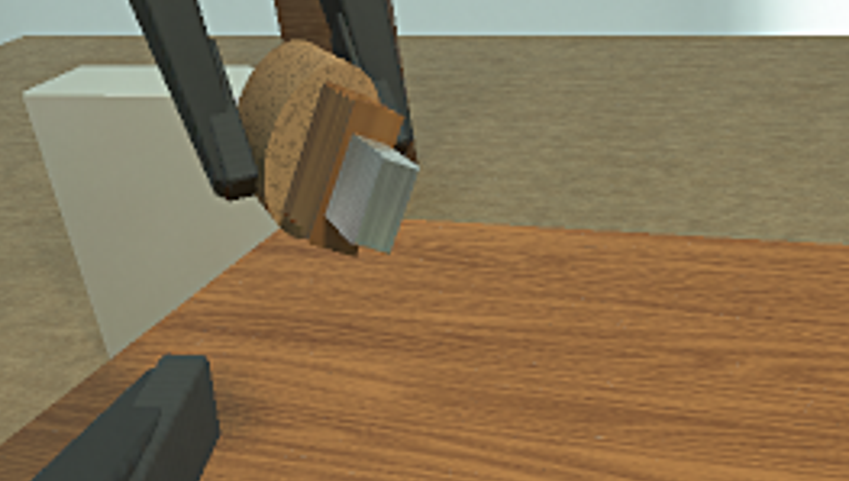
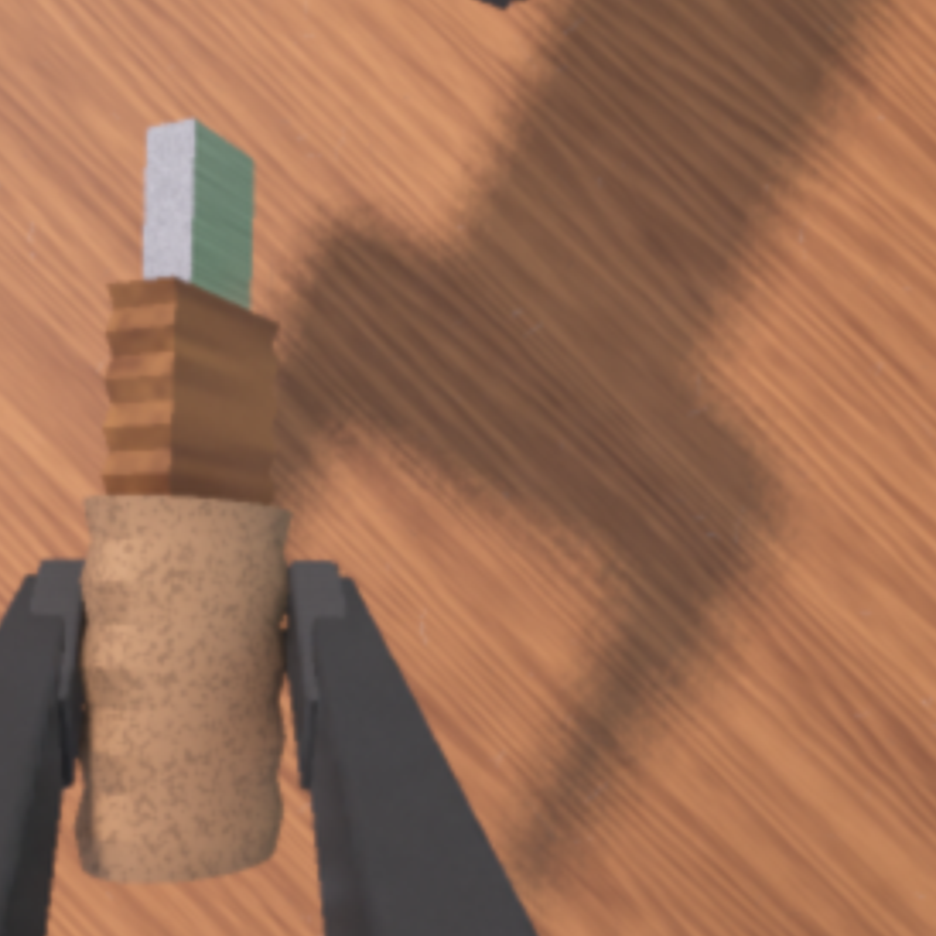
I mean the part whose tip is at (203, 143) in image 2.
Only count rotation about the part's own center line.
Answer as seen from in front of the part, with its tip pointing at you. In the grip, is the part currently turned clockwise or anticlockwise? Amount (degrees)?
30.6° clockwise
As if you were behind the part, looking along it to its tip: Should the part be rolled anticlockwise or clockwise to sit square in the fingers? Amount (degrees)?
30.6° clockwise
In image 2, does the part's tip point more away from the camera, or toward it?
Away
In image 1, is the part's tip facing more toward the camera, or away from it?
Toward
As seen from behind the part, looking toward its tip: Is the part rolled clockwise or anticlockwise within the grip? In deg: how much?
30.6° anticlockwise
